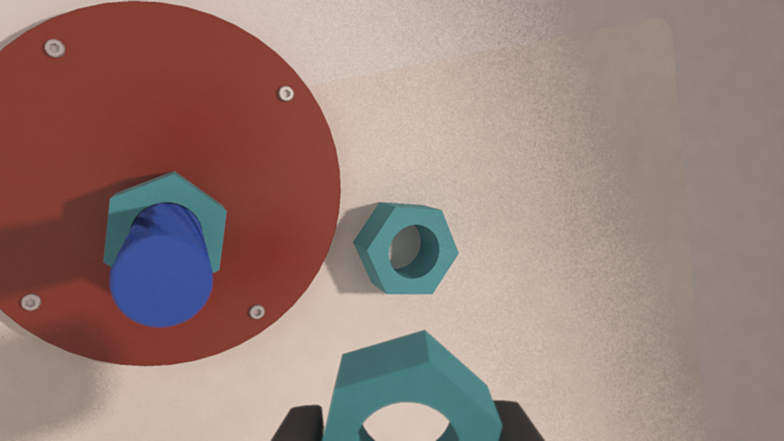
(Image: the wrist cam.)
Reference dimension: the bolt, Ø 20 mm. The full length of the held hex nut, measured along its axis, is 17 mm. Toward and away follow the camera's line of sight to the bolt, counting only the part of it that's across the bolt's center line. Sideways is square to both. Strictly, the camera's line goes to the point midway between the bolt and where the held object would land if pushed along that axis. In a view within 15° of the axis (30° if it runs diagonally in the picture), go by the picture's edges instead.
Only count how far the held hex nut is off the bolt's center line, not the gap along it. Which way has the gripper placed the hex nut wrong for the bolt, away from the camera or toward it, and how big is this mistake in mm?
Away from the camera, 46.4 mm.

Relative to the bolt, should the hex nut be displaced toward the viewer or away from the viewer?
Toward the viewer

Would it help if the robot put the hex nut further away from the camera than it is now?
No

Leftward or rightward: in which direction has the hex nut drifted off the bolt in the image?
Rightward

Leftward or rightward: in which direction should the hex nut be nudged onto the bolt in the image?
Leftward

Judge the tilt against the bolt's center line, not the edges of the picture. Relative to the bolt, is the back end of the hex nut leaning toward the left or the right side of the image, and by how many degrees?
Toward the left side, 19.9 degrees
